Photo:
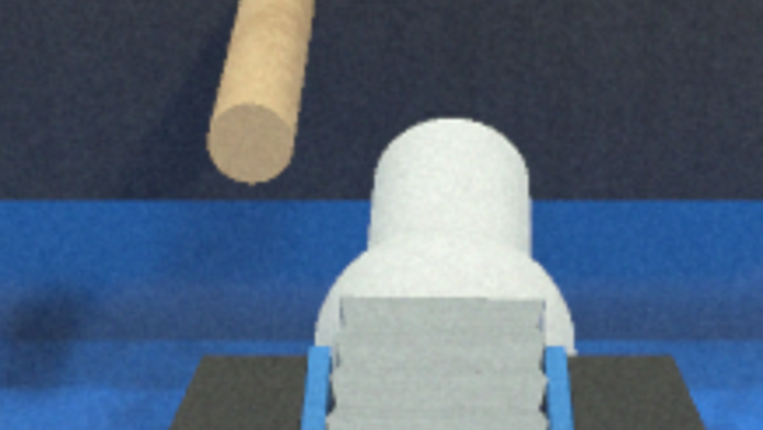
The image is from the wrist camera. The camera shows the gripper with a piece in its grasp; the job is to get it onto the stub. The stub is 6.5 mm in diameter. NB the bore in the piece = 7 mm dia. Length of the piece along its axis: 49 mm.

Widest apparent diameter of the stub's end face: 85 px
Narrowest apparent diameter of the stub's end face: 78 px

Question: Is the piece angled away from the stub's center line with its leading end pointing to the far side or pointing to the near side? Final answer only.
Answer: Near side

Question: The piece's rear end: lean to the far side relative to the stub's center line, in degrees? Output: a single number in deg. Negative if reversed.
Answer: 6

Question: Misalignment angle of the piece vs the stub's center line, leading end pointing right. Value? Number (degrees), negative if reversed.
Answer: 1
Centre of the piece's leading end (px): [451, 186]

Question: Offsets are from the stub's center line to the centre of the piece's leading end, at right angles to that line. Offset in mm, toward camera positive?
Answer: -1 mm

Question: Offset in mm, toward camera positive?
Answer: -1 mm
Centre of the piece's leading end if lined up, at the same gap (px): [249, 149]
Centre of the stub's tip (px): [250, 143]
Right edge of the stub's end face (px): [292, 147]
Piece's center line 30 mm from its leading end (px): [442, 414]
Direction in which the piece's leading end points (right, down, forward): [0.03, -0.61, 0.79]
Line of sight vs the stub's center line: 23 degrees
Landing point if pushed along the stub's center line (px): [451, 179]
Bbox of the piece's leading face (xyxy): [375, 117, 528, 252]
